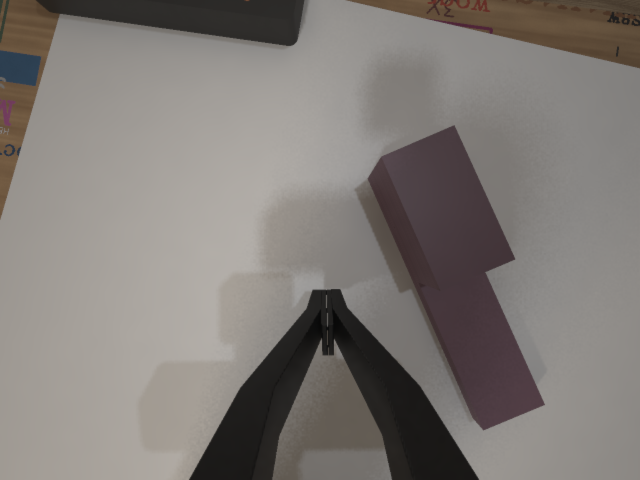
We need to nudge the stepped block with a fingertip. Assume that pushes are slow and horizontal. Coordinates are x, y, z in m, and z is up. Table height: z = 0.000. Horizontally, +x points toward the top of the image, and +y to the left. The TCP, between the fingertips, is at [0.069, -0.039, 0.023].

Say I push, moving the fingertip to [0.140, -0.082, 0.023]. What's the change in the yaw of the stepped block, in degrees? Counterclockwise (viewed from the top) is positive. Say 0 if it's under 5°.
-15

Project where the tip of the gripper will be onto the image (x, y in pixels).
[403, 175]

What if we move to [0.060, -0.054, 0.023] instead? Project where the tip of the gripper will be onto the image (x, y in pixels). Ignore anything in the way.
[353, 318]
